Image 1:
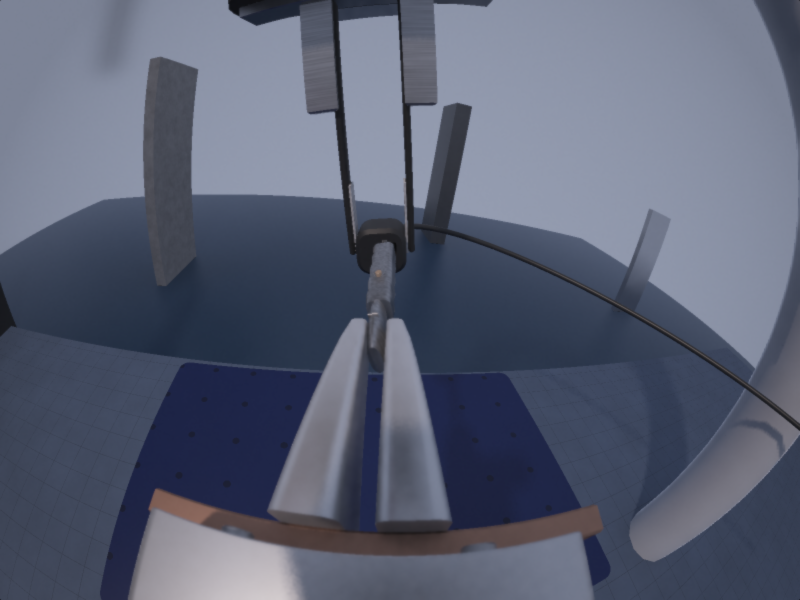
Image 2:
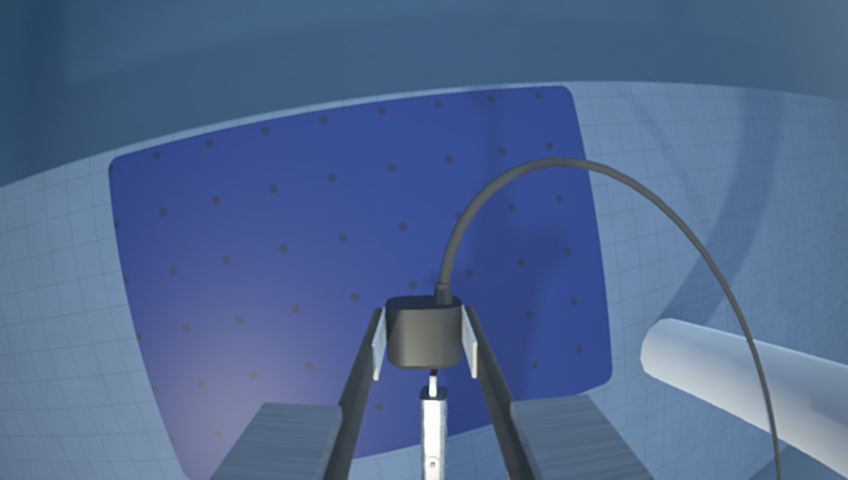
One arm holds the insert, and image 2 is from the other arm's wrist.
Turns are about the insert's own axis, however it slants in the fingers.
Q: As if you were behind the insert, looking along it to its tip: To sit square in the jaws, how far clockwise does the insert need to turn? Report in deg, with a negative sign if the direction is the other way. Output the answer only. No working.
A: 9.6
